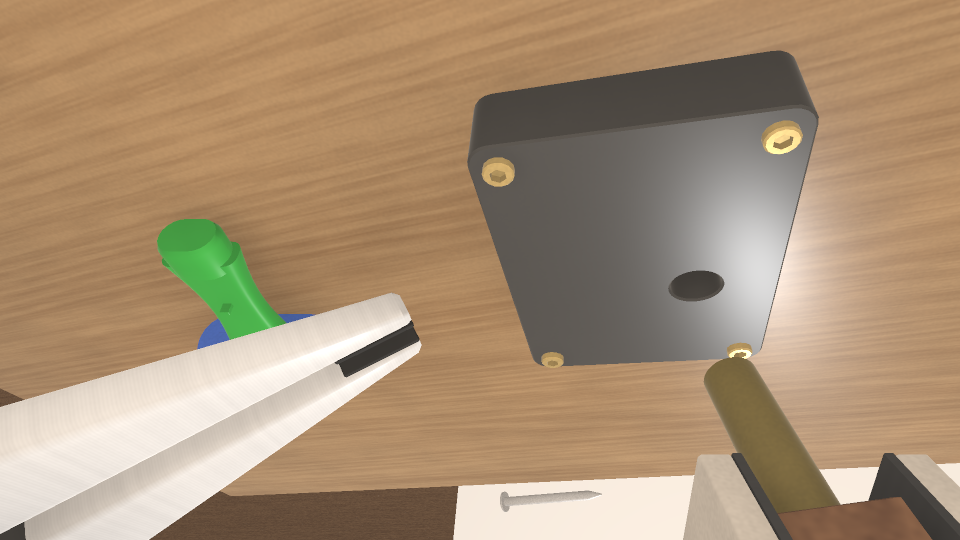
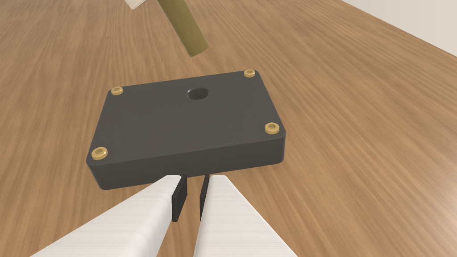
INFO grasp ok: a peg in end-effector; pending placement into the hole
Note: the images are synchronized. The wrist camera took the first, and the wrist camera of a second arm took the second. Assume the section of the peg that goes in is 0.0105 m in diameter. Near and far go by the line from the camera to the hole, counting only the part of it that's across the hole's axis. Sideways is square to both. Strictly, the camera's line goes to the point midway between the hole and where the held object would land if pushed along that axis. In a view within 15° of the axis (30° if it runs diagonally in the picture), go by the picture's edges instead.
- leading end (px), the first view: [730, 377]
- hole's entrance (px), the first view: [695, 286]
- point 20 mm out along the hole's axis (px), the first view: [709, 368]
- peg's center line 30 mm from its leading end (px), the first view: [798, 501]
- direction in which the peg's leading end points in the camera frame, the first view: [0.00, -0.50, 0.87]
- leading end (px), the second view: [199, 50]
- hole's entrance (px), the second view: [197, 93]
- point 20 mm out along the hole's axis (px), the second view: [192, 55]
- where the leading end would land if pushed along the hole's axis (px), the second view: [204, 88]
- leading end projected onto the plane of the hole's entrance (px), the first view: [714, 294]
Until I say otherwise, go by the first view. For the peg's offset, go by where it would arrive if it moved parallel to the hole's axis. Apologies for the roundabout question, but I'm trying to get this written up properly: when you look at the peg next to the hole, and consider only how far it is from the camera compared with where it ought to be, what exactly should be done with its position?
Move it closer to the camera
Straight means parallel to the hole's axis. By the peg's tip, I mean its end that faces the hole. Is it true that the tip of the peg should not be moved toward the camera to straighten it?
No
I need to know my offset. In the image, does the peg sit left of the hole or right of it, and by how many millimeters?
Right of it, 3.4 mm
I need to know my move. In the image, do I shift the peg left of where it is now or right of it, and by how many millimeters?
Left of it, 3.4 mm
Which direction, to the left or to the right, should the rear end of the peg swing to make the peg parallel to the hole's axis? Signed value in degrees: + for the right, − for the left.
-12.2
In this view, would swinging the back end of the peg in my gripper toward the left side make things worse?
No
